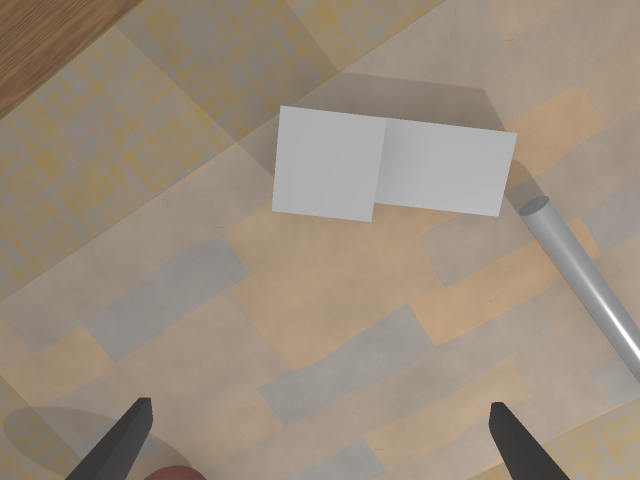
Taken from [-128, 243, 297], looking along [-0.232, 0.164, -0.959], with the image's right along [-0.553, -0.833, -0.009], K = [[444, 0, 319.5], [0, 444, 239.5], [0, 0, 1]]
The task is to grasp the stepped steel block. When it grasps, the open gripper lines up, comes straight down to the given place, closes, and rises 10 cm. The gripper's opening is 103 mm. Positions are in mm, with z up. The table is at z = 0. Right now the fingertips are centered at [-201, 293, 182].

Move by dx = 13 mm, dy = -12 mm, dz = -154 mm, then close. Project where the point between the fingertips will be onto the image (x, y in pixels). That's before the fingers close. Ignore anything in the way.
[326, 226]

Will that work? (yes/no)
no
